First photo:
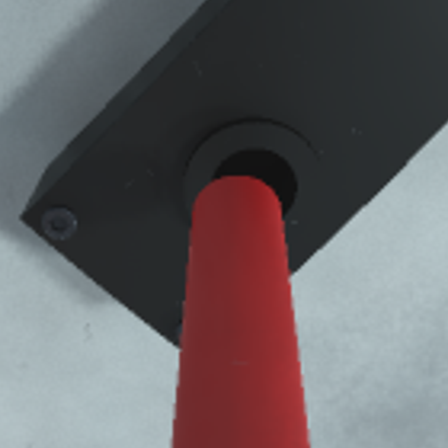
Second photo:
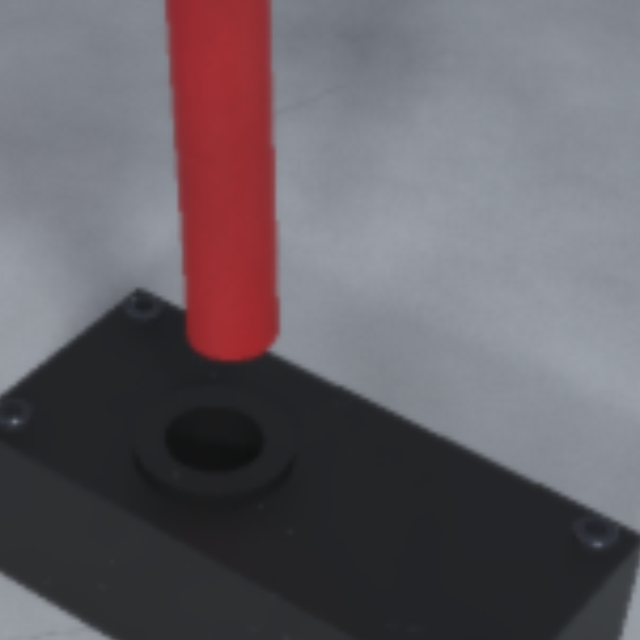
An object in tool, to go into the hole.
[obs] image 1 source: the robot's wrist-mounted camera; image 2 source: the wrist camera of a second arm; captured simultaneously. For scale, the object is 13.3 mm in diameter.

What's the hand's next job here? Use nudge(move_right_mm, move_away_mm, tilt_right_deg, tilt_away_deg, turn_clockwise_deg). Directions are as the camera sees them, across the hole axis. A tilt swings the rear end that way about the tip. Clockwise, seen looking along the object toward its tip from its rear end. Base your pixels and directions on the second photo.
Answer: nudge(-2.1, -3.9, 4, -1, 0)
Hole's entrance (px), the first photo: [253, 189]
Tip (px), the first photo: [236, 214]
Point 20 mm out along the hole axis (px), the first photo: [260, 236]
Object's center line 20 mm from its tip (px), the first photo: [238, 283]
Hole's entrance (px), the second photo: [214, 438]
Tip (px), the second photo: [233, 330]
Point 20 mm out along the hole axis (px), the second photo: [218, 334]
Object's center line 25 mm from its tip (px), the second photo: [226, 186]
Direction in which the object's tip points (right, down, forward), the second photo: [0.09, 0.74, 0.67]
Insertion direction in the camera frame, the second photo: [0.02, 0.73, 0.69]
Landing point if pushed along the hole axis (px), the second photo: [229, 422]
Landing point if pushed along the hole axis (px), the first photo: [233, 174]
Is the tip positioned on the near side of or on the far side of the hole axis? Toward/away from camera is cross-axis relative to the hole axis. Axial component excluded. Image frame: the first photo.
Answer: Near side
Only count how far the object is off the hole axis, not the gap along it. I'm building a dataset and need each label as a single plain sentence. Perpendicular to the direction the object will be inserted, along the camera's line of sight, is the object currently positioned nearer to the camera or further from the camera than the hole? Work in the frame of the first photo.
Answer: It is positioned nearer to the camera.
